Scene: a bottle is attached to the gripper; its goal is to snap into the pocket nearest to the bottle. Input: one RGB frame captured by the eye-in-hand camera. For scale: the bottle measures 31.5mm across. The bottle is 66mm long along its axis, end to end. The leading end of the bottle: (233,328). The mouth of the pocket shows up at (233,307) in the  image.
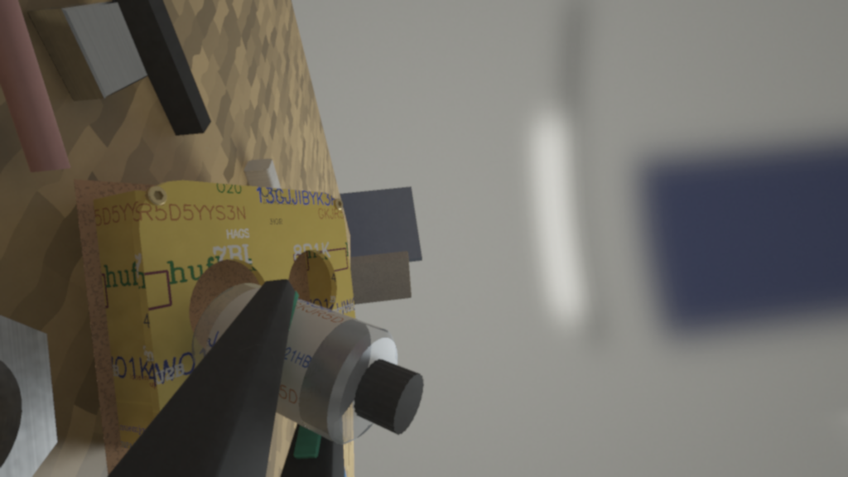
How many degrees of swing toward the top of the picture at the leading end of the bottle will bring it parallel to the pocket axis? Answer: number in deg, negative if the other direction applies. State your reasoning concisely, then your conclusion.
Leading end at (233,328)
50 mm back along its center line: (358,381)
If it were straight, that would be at (364,326)
The difference has a component of 55.2 px toward the bottom of the picture
At about 3.72 px/mm, that's 55.2 / 3.72 = 14.8 mm
Its tail end leans asin(14.8 / 50) = 17° that way, so its leading end points toward the top of the picture
=> -17
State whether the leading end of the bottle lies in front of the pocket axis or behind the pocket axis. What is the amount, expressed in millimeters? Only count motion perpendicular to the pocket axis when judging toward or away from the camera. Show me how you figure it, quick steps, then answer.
Leading end at (233,328), pocket at (233,307)
Gap along the axis ≈ 6.1 mm
Pushed straight in, it lands at (219,328)
Its miss has a component of 12.7 px toward the viewer
Scale that way ≈ 2.46 px/mm
Offset = 12.7 / 2.46 = 5.2 mm
=> 5.2 mm in front
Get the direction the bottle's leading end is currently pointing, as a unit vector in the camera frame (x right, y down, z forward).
[-0.88, -0.20, 0.42]
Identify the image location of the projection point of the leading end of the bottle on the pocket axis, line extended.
(246,306)
